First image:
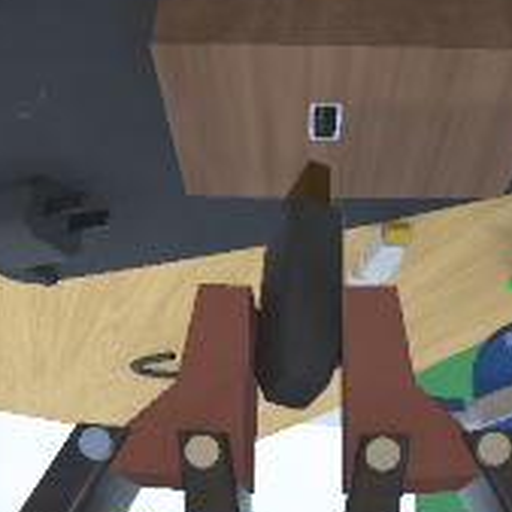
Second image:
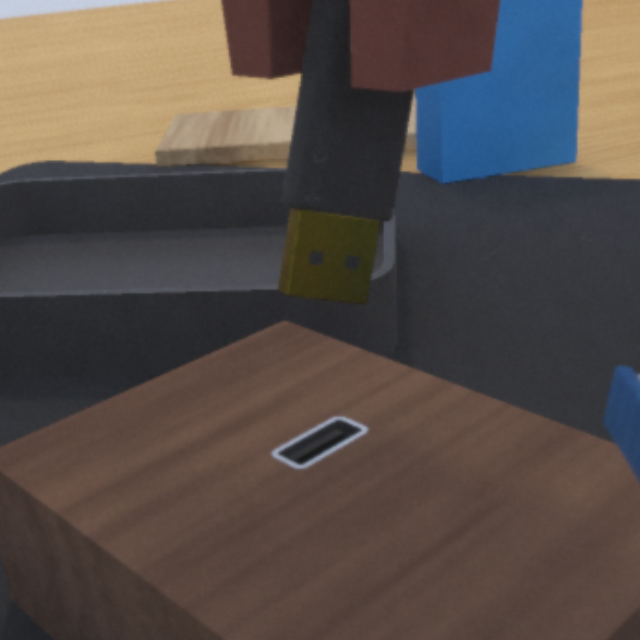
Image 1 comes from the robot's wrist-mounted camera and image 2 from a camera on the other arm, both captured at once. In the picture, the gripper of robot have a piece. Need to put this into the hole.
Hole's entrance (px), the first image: [325, 122]
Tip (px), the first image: [306, 183]
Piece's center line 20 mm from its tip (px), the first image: [302, 258]
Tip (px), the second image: [322, 298]
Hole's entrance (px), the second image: [320, 441]
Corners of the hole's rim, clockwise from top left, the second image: [276, 453], [338, 418], [363, 429], [300, 466]
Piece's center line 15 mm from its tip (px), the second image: [339, 191]
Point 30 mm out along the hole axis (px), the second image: [307, 239]
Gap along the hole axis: 18.7 mm
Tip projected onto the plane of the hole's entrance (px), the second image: [329, 415]
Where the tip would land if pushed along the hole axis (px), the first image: [306, 105]
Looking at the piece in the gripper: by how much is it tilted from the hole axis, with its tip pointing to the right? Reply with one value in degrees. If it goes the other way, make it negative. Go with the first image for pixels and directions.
1
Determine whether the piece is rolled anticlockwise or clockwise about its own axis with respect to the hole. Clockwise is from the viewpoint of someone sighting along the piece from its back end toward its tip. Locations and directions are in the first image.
Clockwise
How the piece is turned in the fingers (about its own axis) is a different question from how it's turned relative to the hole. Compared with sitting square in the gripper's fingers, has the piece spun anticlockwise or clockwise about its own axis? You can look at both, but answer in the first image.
Clockwise
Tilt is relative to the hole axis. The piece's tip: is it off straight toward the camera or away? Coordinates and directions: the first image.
Away, by 20°.
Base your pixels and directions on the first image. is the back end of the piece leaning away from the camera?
no
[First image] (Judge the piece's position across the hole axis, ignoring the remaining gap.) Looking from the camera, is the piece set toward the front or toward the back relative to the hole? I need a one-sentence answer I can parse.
It is set toward the front.
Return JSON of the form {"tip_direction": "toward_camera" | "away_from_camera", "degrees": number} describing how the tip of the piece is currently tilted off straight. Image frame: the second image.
{"tip_direction": "toward_camera", "degrees": 15}
